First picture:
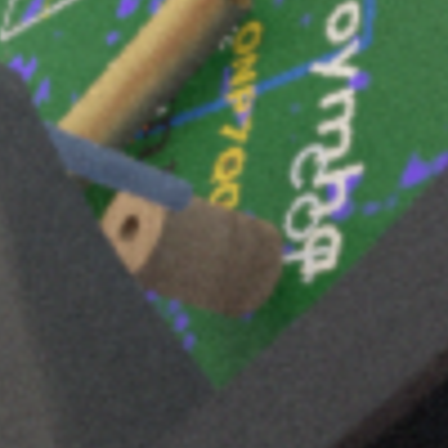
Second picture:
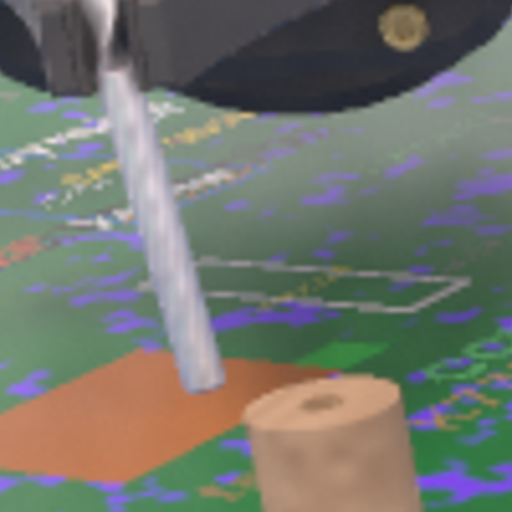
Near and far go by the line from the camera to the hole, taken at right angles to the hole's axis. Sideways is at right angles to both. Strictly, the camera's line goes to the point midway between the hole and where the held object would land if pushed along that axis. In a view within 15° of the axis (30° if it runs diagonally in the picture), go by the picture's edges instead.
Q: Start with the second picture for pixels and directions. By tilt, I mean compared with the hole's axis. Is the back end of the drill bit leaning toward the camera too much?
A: No
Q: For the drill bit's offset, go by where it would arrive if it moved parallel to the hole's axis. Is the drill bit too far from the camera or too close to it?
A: Too far from the camera, by 6.4 mm.
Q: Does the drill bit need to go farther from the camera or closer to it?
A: Closer to the camera, by 6.4 mm.
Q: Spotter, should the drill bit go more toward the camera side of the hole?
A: Yes
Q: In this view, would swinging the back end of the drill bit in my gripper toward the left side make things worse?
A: Yes
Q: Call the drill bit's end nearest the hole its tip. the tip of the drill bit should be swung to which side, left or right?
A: left
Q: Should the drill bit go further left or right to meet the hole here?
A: right
